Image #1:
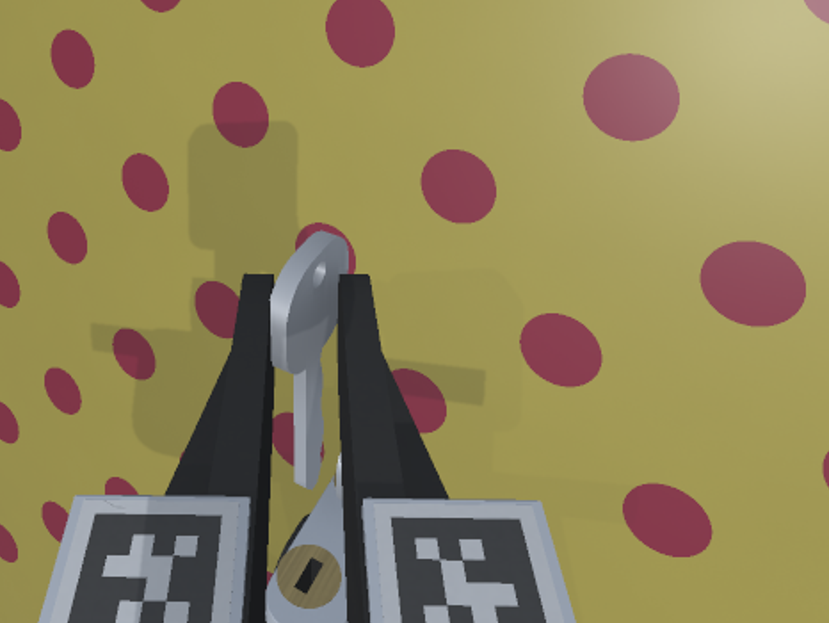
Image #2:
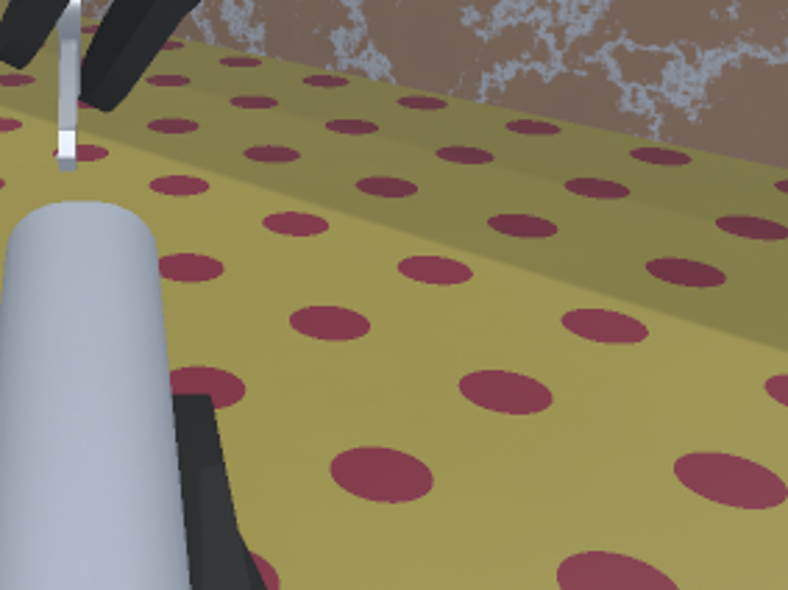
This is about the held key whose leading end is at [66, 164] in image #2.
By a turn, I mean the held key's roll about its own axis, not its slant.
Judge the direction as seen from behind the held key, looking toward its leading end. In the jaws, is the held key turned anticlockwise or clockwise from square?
Clockwise
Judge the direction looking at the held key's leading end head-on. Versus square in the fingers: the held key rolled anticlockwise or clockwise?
Anticlockwise
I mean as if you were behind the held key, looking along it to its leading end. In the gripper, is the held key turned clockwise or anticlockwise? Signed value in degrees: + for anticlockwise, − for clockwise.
-29
